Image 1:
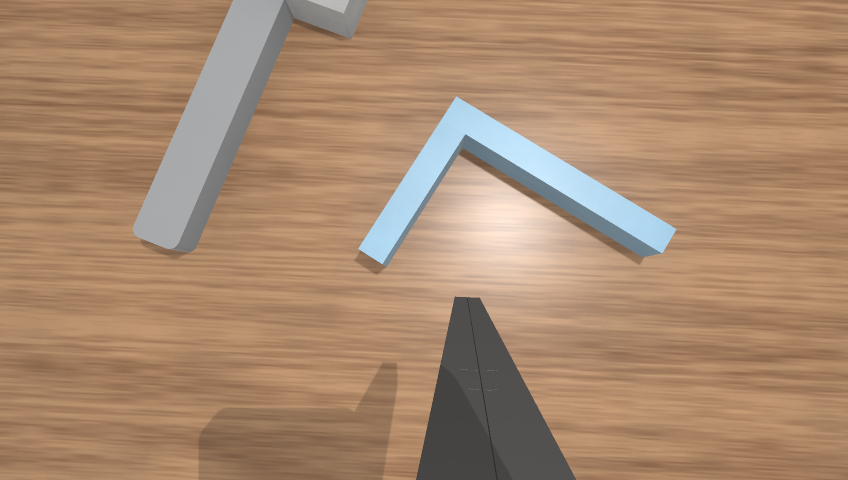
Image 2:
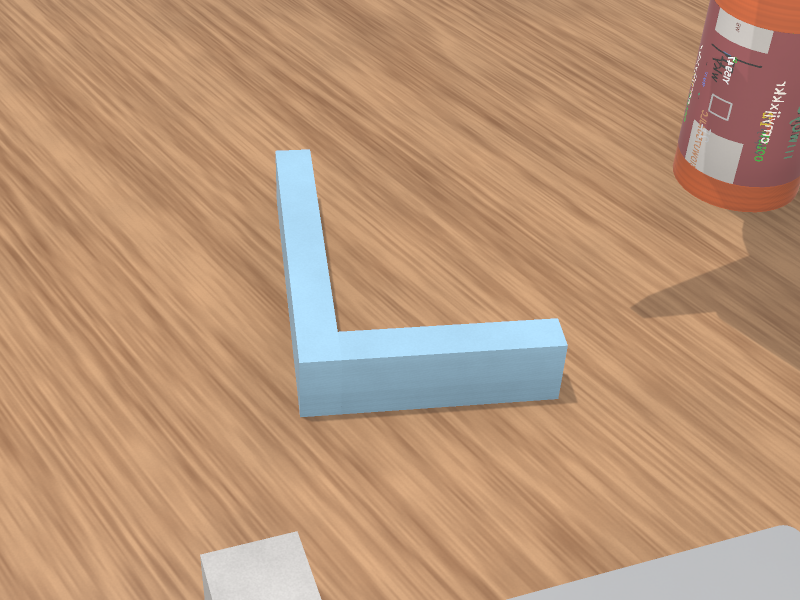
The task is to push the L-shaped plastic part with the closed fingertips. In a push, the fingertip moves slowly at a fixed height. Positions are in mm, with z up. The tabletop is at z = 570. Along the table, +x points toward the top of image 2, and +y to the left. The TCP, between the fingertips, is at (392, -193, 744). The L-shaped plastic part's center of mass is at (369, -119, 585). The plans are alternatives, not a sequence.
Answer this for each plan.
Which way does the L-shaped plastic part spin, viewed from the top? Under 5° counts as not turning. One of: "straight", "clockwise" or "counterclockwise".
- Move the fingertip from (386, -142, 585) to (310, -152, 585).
clockwise
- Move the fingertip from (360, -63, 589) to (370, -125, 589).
straight
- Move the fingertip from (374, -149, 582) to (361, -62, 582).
straight
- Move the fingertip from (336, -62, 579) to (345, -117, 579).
counterclockwise
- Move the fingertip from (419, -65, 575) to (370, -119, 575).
clockwise
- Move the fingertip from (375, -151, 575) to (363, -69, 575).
straight
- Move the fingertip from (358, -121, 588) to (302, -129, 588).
straight
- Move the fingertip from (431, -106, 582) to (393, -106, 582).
straight
